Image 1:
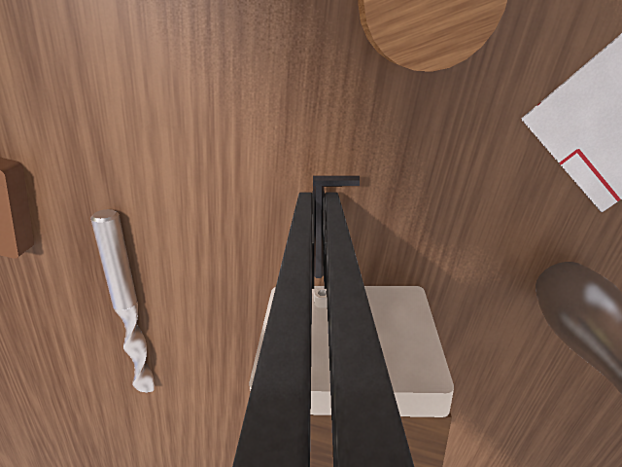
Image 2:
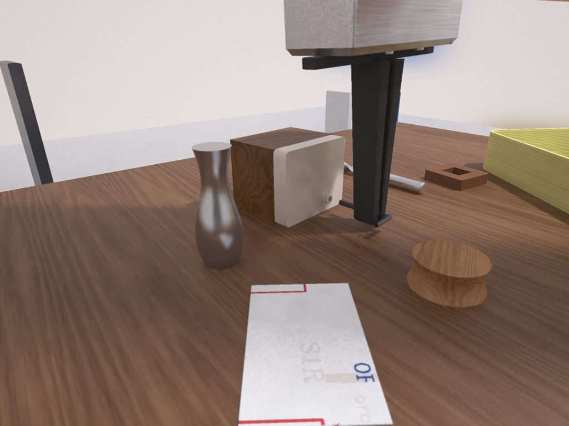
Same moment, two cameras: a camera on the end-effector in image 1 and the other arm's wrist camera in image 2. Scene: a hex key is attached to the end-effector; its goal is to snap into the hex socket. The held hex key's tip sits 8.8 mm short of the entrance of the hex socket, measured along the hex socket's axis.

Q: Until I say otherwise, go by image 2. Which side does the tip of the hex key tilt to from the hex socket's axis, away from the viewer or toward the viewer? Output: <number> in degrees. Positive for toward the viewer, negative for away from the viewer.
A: -2
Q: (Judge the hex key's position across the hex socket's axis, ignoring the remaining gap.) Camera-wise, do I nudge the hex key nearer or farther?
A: nearer
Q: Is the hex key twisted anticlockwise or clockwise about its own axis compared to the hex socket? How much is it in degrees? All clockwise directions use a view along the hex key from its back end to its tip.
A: Can't tell exactly from this view: somewhere between 15 degrees clockwise and 18 degrees anticlockwise. A closer look or another angle would help.
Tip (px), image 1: [318, 275]
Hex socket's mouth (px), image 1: [322, 292]
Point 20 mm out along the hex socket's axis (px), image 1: [320, 253]
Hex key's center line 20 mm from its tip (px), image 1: [318, 234]
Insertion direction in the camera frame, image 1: [0.04, 0.88, 0.47]
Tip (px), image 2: [340, 201]
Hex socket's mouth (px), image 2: [330, 199]
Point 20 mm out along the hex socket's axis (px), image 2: [350, 205]
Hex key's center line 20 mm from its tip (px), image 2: [361, 208]
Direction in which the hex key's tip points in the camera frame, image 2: [-0.69, -0.28, 0.66]
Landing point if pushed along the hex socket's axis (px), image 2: [331, 199]
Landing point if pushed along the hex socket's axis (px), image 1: [319, 292]
